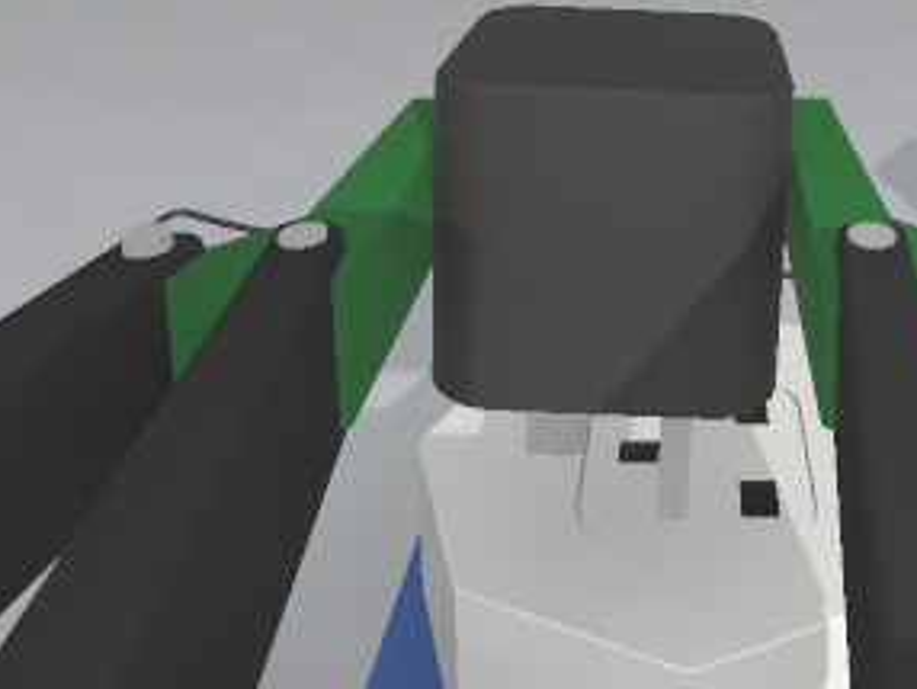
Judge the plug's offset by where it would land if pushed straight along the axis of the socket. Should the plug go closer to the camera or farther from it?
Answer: Farther

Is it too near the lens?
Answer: Yes

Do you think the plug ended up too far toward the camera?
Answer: Yes

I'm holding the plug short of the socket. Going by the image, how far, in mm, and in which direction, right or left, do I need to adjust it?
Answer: 13.4 mm, right

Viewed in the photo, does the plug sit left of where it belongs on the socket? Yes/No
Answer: Yes

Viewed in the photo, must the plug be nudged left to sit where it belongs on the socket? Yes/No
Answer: No

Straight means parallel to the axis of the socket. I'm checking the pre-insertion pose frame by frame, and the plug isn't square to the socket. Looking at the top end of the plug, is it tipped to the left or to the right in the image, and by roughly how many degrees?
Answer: To the right, about 2.6°

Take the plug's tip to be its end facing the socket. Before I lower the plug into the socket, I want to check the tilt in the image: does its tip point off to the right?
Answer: No
